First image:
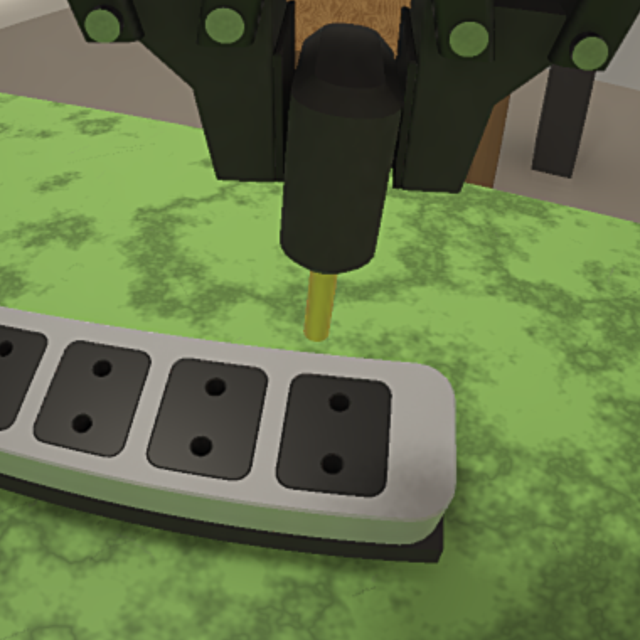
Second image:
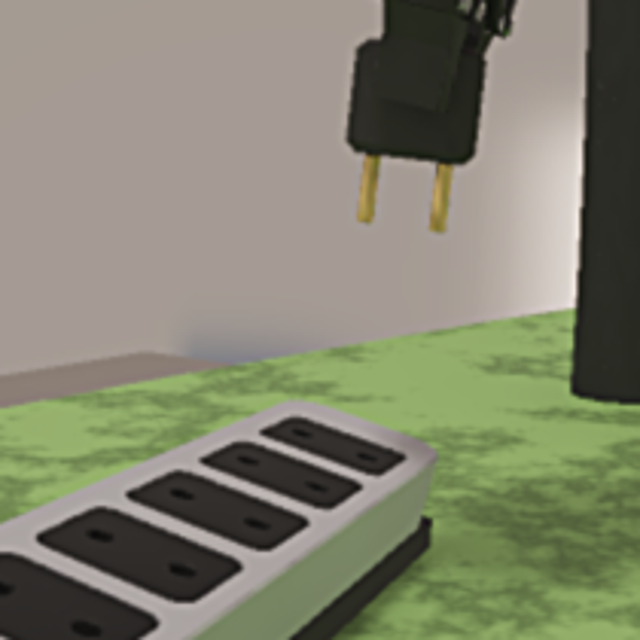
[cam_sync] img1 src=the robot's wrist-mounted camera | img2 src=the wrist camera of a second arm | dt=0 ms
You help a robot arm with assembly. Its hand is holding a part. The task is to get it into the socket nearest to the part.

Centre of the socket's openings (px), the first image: (336, 432)
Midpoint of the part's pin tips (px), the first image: (318, 297)
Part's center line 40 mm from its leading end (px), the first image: (344, 96)
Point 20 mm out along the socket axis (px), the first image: (339, 396)
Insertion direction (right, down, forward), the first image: [-0.04, 0.72, 0.69]
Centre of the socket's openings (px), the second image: (334, 444)
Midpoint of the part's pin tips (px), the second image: (400, 227)
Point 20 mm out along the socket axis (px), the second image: (352, 375)
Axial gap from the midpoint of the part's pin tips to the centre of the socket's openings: 62.2 mm
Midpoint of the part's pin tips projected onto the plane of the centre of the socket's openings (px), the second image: (340, 453)
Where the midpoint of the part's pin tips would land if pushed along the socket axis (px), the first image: (314, 443)
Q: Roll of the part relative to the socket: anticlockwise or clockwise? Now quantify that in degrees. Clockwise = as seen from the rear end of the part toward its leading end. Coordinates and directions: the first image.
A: Anticlockwise, 3°
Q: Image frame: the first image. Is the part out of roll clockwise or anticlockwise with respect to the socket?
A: Anticlockwise
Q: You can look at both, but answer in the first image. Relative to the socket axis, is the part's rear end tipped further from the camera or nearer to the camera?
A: Further
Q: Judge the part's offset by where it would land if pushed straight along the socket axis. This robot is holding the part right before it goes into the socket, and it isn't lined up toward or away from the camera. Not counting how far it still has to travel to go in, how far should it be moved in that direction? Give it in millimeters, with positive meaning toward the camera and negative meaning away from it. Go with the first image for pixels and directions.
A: -3.7 mm
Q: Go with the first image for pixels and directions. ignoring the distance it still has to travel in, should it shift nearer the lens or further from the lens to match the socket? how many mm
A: further from the lens, 3.7 mm
